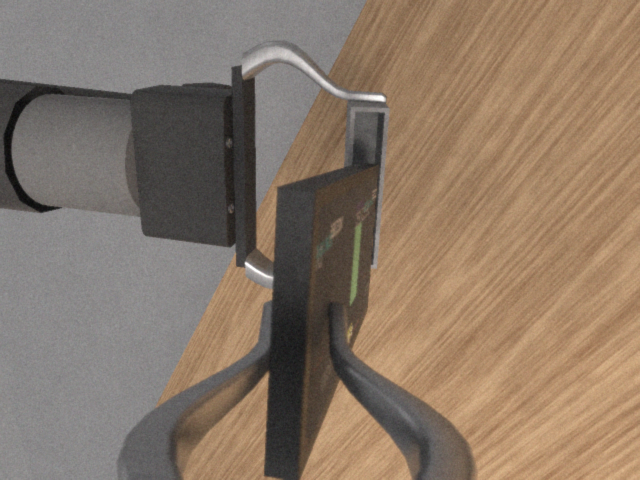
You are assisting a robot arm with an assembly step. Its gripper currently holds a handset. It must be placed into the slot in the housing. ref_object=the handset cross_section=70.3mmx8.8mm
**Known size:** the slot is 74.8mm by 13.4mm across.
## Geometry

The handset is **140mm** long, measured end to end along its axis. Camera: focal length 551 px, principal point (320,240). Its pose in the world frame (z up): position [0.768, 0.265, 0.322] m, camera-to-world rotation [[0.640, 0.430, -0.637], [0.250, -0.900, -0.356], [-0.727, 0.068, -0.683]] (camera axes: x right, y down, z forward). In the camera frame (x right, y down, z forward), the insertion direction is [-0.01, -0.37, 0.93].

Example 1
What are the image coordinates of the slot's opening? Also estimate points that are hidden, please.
(364,192)

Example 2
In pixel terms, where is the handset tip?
(364,238)

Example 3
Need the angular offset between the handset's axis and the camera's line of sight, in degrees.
12

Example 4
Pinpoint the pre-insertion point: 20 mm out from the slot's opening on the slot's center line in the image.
(368,205)

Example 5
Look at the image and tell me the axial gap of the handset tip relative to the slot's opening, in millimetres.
7.5

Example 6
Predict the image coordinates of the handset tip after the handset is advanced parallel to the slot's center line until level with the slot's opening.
(362,232)

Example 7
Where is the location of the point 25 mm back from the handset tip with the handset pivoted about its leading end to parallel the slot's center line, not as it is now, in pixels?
(368,259)

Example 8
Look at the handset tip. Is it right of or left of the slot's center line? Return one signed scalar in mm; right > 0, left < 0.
-5.6

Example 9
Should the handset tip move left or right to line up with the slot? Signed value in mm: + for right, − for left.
5.6

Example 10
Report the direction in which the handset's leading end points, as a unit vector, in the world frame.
[-0.56, -0.14, -0.82]

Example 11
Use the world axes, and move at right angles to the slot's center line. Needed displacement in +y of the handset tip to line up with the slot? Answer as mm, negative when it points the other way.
19.7

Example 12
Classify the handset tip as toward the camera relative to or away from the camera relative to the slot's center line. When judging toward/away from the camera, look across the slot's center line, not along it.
Away

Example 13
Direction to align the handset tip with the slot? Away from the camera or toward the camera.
Toward

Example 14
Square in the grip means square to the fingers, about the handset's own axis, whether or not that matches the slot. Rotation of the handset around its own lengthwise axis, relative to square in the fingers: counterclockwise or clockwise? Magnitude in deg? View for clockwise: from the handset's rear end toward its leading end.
1° clockwise

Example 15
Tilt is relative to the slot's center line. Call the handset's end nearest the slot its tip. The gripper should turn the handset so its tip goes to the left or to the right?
So the tip goes to the left.

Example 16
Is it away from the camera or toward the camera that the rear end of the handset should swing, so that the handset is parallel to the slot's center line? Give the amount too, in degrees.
14° away

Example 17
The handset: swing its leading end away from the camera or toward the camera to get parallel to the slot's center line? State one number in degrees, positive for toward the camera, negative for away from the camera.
14
